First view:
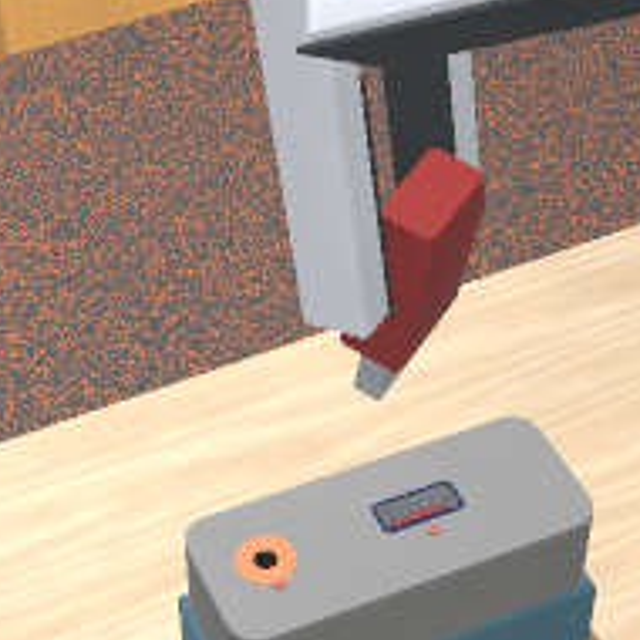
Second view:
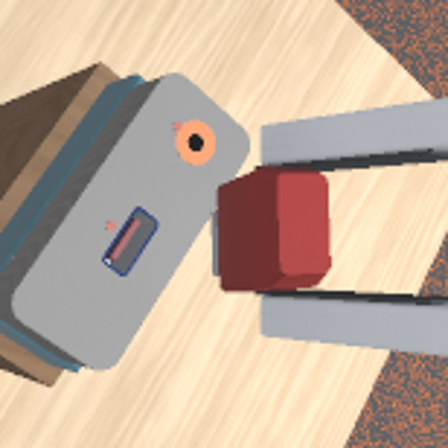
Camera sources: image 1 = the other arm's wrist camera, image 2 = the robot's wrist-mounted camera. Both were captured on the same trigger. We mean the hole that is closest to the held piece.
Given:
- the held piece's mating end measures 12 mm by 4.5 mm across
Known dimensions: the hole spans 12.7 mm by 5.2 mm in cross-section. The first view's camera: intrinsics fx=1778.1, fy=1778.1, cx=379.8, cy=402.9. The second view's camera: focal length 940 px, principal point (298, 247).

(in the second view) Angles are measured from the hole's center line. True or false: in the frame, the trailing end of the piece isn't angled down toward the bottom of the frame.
True
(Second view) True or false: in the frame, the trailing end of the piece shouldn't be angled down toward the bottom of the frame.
False
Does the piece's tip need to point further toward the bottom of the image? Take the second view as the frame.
No
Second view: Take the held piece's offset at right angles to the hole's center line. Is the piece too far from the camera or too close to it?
Too far from the camera, by 7 mm.
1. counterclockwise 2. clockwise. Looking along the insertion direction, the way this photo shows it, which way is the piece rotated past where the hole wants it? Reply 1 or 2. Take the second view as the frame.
1
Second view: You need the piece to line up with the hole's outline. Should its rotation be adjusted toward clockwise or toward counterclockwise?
It should be adjusted toward clockwise.
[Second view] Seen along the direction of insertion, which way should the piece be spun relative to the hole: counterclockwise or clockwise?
It should be spun clockwise.
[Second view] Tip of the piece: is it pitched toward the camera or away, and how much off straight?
Away, 11.1°
